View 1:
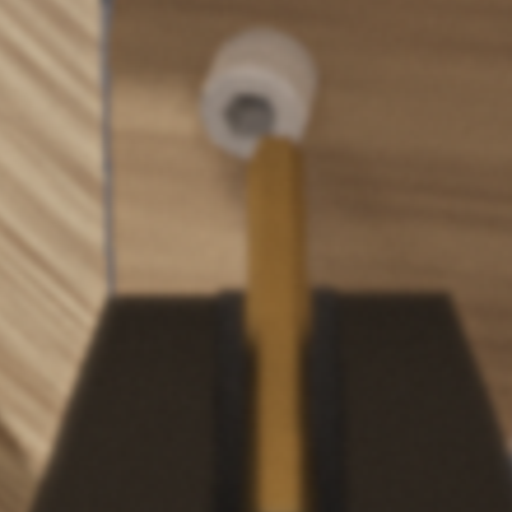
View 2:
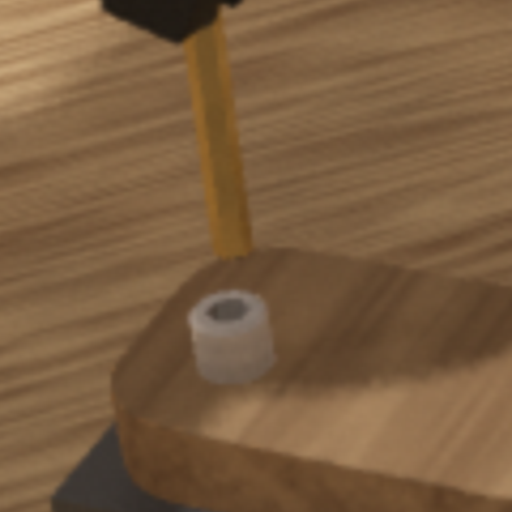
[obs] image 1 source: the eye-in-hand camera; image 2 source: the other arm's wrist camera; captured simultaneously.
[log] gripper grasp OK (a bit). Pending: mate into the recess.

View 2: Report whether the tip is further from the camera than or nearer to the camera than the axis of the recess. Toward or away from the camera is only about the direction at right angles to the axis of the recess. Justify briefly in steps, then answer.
View 2: tip at (233, 253), recess at (227, 310)
View 1: tip at (276, 155), recess at (250, 116)
Let g be the gap along the axis, d the offset away from view 2's camera, and s the offset to the right in view 2
s ≈ 1.2 mm
In view 2 it looks 4.4 mm out along the axis: 0.84 g + 0.54 d = 4.4
In view 1 it looks 1.6 mm out along the axis: 0.54 g - 0.62 d + 0.56 s = 1.6
Solving: g = 4.0 mm, d = 2.0 mm
So: further
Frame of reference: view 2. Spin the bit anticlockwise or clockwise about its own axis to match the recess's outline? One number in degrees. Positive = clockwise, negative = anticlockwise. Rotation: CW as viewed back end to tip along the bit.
2
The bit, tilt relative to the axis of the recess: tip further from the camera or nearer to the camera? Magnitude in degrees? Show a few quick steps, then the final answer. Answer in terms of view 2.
Tip at (233, 253)
10 mm back along its center line: (217, 131)
If it were straight, that would be at (217, 142)
The difference has a component of 13.1 px further from the camera
At about 6.65 px/mm, that's 13.1 / 6.65 = 2.0 mm
Its back end leans asin(2.0 / 10) = 12° that way, so its tip points nearer to the camera
So: 12° nearer
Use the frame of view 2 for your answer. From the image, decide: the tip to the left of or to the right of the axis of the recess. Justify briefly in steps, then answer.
Tip at (233, 253), recess at (227, 310)
Gap along the axis ≈ 4.0 mm
Pushed straight in, it lands at (240, 295)
Its miss has a component of 14.5 px to the right
Scale that way ≈ 12.39 px/mm
Offset = 14.5 / 12.39 = 1.2 mm
So: right
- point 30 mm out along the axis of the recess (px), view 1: (141, 428)
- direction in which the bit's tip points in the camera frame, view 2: [0.08, 0.82, 0.57]
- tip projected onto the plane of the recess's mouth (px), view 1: (287, 120)
